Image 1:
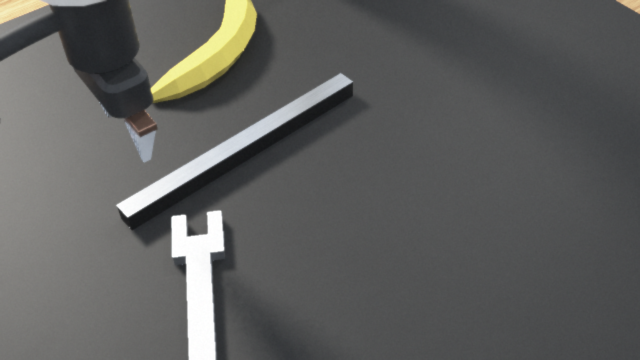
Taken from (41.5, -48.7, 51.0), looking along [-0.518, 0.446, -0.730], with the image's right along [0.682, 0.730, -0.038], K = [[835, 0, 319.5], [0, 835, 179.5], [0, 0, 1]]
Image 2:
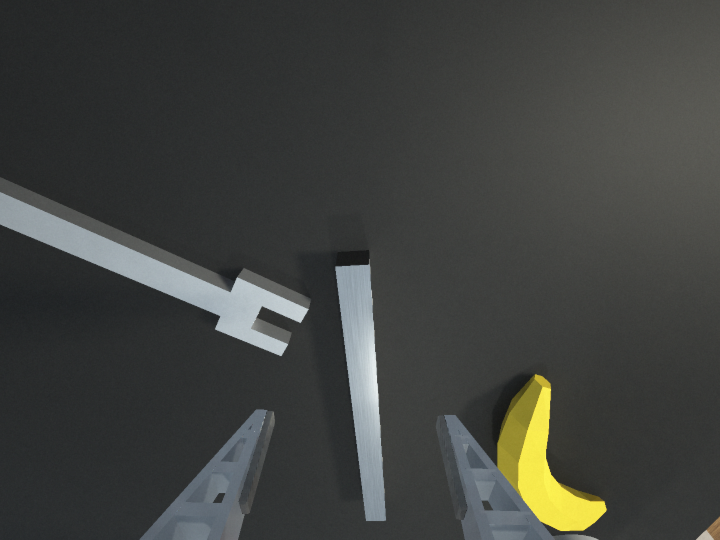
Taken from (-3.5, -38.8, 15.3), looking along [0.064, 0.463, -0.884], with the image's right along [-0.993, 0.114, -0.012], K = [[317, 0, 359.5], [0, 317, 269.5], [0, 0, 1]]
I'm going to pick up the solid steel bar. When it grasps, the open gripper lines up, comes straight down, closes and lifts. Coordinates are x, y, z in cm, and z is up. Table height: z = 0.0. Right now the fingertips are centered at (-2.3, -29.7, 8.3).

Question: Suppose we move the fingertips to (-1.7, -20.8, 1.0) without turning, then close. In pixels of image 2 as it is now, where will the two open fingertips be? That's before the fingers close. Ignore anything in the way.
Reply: (325, 409) and (405, 411)

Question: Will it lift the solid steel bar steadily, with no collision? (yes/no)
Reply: yes

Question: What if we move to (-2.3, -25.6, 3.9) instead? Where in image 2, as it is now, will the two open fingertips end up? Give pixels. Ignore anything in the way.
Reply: (315, 394) and (419, 397)

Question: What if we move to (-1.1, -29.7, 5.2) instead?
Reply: (265, 352) and (392, 355)
